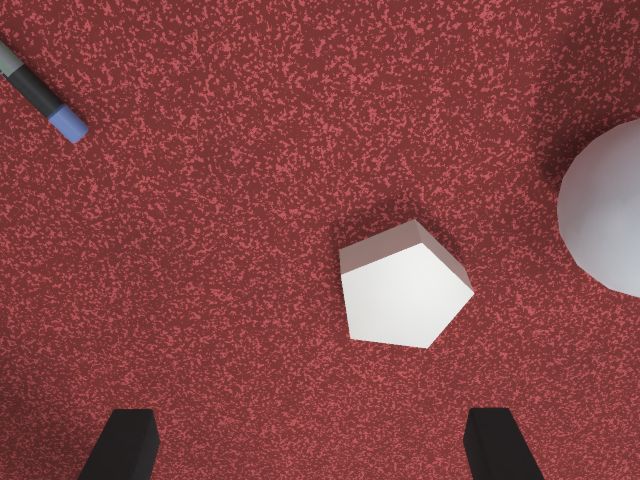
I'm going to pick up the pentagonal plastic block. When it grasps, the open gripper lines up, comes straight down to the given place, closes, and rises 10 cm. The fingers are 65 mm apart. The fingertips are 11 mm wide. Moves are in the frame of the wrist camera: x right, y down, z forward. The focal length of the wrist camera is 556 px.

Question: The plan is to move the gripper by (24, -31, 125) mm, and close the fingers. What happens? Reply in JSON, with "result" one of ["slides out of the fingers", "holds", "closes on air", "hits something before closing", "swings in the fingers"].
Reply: {"result": "hits something before closing"}

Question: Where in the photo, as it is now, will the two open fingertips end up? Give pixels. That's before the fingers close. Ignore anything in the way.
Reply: (296, 258) and (445, 258)

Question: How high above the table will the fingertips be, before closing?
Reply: 11 mm

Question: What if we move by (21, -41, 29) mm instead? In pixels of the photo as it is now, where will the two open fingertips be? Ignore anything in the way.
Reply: (271, 231) and (518, 231)

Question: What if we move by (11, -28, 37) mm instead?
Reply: (234, 281) and (468, 281)

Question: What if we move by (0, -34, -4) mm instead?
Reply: (150, 266) and (471, 266)
